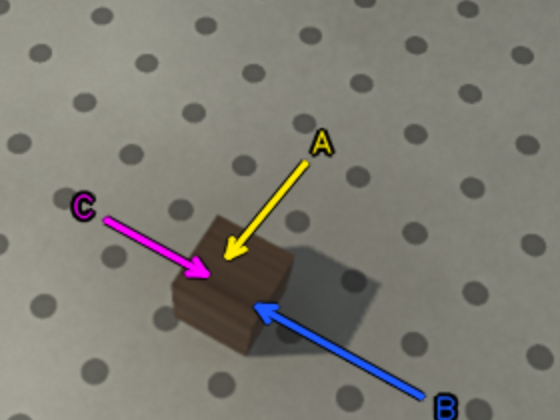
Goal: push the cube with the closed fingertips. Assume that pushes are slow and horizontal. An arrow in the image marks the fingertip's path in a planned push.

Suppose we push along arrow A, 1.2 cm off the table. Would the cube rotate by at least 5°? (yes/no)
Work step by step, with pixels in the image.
The push goes from (305, 163) to (228, 256).
In the image, it goes mostly down.
The center of mass is at (232, 287).
The push's line passes left of the center of mass.
Pushing down, left of the center of mass, turns it counterclockwise.
Answer: yes
